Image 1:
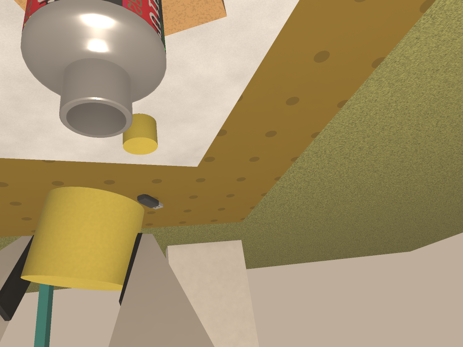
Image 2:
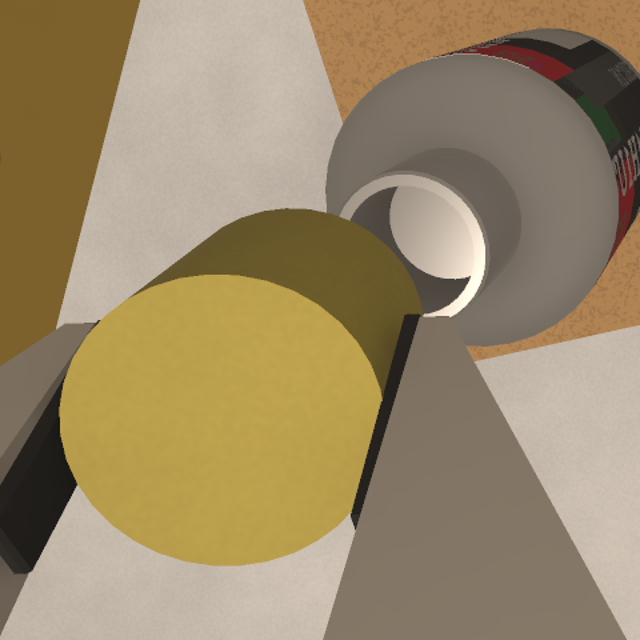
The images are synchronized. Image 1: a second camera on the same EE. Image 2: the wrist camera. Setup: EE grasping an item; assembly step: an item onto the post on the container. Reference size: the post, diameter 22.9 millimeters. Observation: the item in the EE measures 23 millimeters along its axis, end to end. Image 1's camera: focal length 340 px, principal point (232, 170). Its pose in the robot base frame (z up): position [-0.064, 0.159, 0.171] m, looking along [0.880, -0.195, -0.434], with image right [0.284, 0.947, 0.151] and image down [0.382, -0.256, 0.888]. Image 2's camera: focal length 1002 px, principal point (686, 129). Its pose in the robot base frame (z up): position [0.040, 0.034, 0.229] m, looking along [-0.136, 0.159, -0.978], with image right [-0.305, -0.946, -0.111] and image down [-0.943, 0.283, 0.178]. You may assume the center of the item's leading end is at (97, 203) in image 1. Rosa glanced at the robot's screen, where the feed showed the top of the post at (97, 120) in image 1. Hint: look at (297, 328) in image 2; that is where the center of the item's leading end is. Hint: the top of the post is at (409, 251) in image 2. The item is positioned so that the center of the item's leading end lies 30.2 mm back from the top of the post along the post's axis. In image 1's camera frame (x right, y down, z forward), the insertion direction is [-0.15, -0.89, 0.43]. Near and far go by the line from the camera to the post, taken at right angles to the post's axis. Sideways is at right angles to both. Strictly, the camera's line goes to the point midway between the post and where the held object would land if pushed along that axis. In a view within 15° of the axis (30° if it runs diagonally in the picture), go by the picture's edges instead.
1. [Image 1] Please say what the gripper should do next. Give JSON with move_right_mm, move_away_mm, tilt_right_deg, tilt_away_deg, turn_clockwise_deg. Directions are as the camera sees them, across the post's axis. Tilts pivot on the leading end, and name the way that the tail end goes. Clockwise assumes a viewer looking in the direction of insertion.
{"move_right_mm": -0.8, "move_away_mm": -0.2, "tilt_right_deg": 11, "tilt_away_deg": -4, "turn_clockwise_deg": 0}
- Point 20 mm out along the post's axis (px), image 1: (95, 173)
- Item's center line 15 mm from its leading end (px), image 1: (85, 254)
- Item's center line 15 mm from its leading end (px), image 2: (254, 385)
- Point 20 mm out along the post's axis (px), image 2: (345, 300)
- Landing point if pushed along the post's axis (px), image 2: (404, 247)
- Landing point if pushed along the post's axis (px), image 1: (99, 120)
